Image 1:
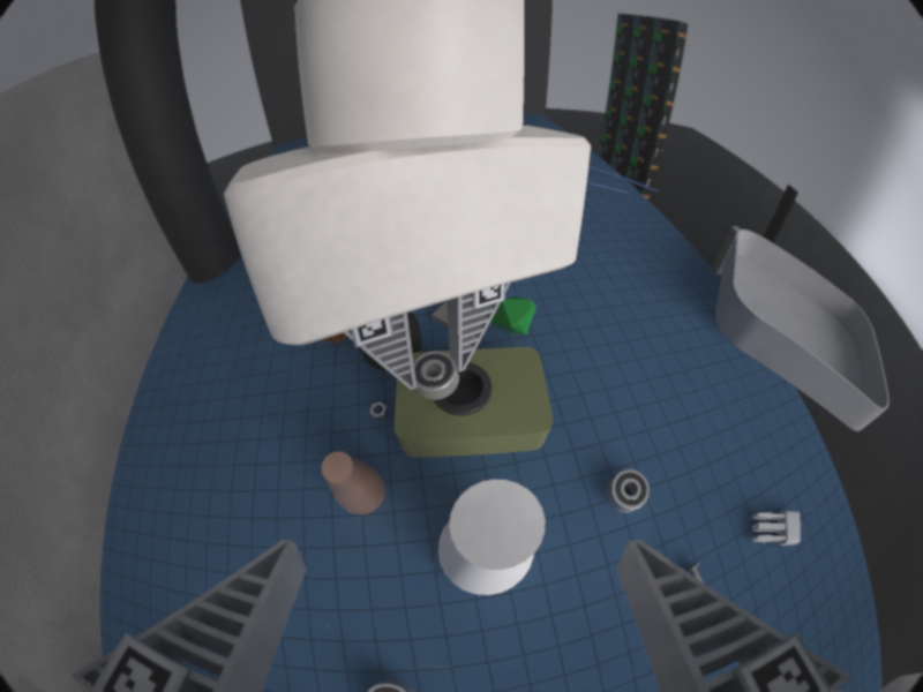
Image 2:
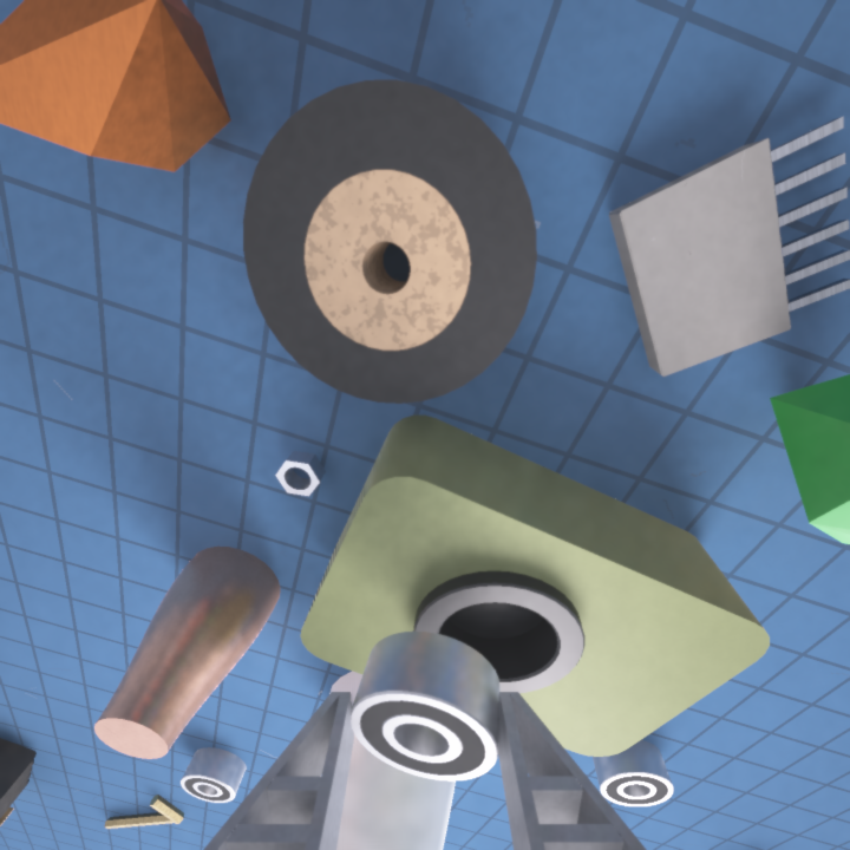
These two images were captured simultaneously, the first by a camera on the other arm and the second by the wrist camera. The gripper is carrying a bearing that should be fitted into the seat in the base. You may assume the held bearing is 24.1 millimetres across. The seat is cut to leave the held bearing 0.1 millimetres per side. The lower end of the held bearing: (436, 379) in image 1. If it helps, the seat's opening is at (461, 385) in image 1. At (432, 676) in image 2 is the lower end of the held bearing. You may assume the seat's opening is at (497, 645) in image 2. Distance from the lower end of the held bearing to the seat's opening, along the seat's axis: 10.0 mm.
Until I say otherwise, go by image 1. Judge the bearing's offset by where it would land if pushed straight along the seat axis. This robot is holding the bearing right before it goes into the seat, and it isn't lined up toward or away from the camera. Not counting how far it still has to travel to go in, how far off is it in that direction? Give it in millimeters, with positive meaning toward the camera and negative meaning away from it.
+0.8 mm
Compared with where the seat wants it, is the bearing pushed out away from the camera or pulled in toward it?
Pulled in
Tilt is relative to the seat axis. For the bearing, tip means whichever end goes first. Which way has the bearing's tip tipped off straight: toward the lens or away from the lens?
Away from the lens, by 2°.
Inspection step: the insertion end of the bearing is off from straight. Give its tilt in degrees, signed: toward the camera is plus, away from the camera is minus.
-2°
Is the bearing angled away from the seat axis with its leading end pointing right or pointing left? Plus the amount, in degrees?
Right, 5°
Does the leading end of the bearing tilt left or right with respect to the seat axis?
Right
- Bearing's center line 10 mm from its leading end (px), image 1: (433, 370)
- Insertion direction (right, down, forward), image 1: [0.02, 0.62, 0.78]
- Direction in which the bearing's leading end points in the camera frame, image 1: [0.12, 0.58, 0.80]
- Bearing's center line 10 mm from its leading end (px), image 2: (421, 739)
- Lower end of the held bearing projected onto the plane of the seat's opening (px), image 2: (436, 627)
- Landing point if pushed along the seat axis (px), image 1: (438, 389)
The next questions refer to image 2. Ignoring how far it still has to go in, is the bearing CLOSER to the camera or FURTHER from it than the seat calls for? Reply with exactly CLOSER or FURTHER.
CLOSER
